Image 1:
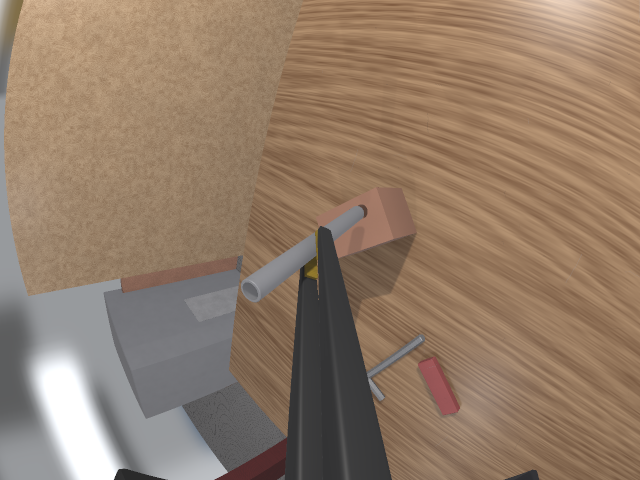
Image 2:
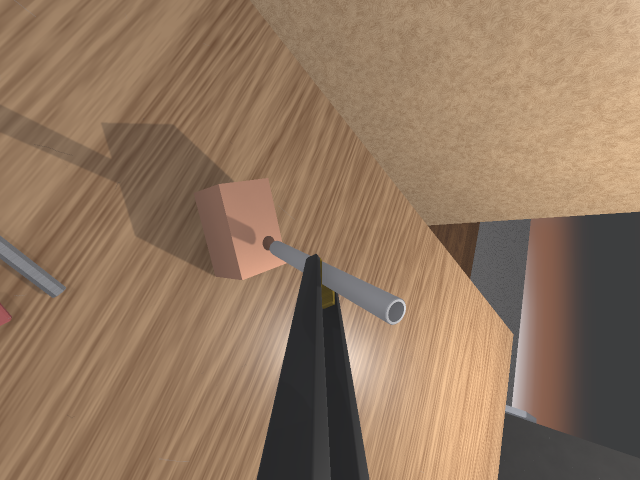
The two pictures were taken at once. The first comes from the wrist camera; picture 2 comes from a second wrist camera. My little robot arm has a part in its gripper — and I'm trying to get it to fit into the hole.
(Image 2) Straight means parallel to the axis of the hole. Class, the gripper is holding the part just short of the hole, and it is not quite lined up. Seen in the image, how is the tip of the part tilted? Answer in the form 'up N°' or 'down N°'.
up 12°

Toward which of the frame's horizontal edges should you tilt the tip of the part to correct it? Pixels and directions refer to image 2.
Toward the bottom edge

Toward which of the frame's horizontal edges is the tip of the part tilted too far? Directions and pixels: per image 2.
Toward the top edge

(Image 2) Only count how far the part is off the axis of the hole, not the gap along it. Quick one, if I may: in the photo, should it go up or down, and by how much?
Up, 3.1 mm

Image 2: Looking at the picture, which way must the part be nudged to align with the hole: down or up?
Up

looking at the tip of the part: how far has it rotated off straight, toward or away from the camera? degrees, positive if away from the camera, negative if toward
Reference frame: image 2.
+14°

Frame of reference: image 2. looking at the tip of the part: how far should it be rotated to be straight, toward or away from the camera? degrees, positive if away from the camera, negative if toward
-14°
